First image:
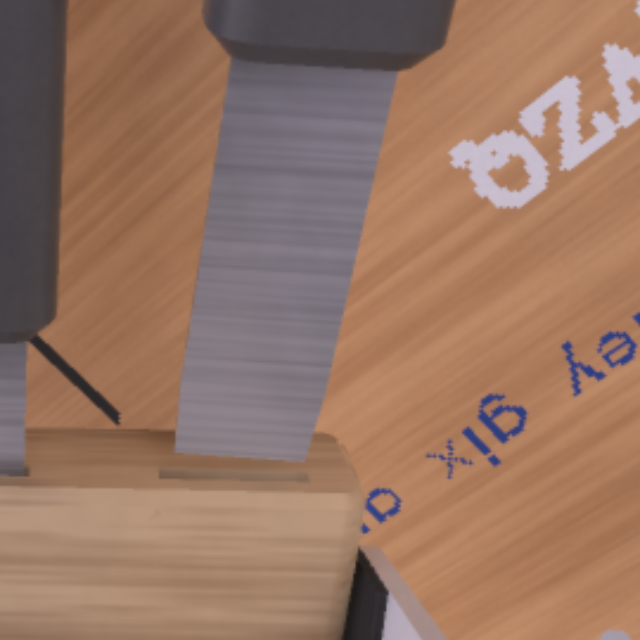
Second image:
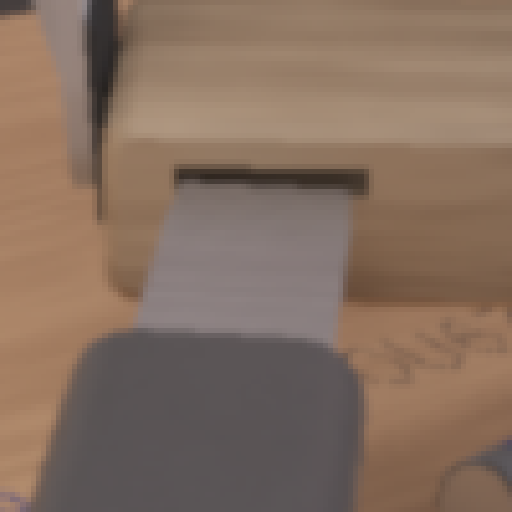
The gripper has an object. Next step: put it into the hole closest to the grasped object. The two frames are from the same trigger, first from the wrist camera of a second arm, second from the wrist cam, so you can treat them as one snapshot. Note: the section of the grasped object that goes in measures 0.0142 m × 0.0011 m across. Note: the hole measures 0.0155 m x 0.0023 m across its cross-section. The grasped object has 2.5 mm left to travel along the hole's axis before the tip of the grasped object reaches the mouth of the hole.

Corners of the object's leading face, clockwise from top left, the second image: (182, 182), (350, 190), (349, 197), (182, 188)
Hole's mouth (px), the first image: (233, 475)
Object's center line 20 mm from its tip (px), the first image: (273, 275)
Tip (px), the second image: (265, 189)
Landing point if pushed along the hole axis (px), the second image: (266, 176)
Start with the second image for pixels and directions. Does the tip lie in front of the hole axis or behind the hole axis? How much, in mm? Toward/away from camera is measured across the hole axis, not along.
0.4 mm in front
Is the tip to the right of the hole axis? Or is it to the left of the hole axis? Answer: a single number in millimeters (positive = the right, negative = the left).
-0.3
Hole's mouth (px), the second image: (270, 181)
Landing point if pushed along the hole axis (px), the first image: (236, 477)
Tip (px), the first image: (239, 455)
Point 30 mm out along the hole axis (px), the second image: (259, 362)
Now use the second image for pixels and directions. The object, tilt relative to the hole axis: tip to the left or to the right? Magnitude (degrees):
3° right
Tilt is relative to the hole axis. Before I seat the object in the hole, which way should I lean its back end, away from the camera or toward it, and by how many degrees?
Away from the camera, by 4 degrees.
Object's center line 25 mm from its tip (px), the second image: (238, 318)
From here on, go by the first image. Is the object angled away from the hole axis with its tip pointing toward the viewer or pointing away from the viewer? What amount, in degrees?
3° away
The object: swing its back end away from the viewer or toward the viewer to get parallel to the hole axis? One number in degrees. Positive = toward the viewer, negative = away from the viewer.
-3
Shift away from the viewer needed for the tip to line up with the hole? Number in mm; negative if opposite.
0.4
